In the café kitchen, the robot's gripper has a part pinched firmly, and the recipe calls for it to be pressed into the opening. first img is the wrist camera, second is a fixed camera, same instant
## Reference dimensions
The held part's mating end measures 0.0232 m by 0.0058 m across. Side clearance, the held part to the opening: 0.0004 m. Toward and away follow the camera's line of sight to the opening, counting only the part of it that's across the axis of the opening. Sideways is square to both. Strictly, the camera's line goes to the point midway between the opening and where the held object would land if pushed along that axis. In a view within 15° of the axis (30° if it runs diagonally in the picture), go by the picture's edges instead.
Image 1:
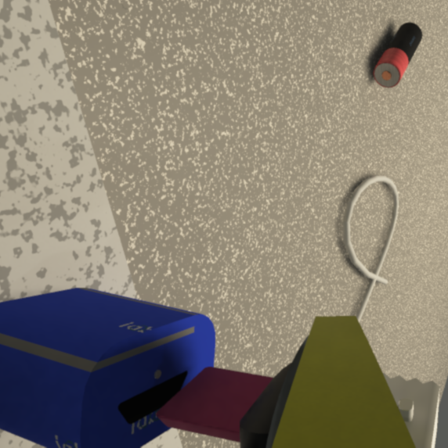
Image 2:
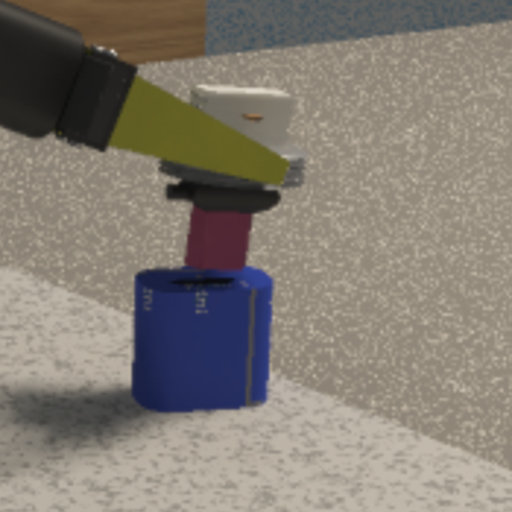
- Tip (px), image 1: (183, 398)
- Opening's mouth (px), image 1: (155, 398)
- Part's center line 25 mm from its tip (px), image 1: (278, 416)
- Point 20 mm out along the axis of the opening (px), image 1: (225, 420)
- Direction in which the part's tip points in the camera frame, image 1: [-0.96, -0.08, 0.27]
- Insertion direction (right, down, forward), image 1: [-0.92, -0.12, 0.37]
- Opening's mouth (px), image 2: (203, 281)
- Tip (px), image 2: (218, 267)
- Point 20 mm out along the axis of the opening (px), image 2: (206, 224)
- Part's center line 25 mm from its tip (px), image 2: (228, 195)
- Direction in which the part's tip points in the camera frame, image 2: [-0.10, 0.96, 0.25]
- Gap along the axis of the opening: 5 mm
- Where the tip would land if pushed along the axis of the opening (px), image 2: (217, 281)
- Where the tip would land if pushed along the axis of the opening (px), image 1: (168, 393)
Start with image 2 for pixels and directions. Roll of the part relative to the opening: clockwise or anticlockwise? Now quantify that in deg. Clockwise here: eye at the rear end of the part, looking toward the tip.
9° anticlockwise
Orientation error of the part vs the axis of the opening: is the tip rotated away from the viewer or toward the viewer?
Toward
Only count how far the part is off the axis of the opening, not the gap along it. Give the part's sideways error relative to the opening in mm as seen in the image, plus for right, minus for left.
+5 mm
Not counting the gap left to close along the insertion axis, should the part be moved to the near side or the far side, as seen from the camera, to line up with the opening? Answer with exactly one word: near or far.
near
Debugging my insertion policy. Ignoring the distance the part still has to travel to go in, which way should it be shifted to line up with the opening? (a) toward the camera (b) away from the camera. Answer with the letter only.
a
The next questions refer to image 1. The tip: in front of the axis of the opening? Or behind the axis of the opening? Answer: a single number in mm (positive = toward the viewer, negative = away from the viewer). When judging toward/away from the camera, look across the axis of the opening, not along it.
-4
